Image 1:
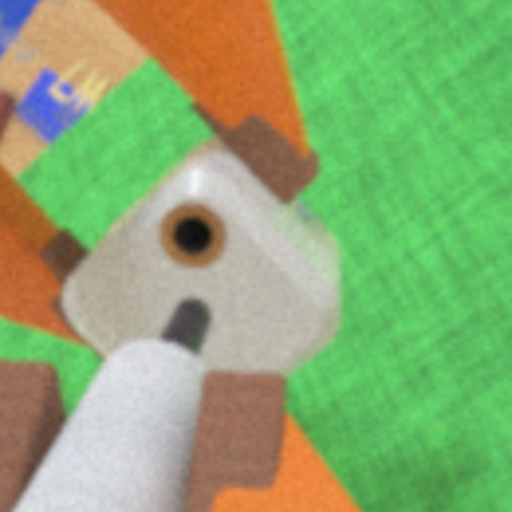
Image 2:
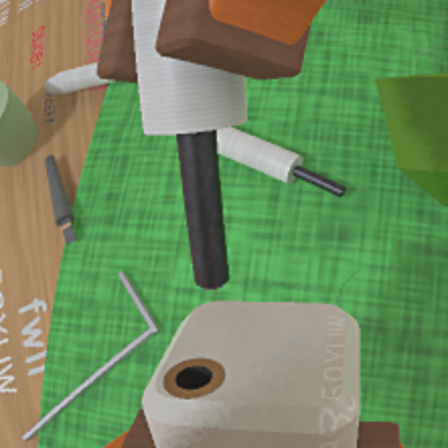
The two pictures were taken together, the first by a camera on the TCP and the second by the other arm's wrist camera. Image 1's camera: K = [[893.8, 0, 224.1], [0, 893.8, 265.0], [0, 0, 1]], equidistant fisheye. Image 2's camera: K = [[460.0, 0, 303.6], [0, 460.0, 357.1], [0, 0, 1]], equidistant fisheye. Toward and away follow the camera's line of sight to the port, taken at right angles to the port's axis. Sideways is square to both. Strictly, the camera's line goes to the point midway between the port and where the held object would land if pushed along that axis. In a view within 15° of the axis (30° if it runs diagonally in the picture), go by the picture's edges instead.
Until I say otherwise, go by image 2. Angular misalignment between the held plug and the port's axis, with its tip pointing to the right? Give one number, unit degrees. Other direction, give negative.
0
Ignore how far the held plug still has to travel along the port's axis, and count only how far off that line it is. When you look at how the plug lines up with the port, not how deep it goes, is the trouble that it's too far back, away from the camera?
Yes
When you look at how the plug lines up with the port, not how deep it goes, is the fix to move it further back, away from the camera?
No
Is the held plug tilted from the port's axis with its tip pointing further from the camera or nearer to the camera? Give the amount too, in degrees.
1° further
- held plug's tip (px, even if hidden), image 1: (193, 314)
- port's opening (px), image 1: (192, 235)
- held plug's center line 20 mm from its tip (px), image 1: (151, 408)
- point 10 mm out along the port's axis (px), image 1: (176, 265)
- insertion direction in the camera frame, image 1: [0.12, -0.33, 0.94]
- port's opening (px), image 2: (194, 377)
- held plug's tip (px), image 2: (212, 284)
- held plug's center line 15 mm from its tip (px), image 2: (198, 153)
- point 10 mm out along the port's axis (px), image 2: (179, 303)
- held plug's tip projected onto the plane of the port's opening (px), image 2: (223, 354)
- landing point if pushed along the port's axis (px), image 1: (207, 280)
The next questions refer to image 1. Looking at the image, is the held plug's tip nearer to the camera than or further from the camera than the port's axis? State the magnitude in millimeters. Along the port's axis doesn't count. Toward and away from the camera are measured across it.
4.1 mm further
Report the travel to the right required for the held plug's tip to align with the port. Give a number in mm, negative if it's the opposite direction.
-3.5
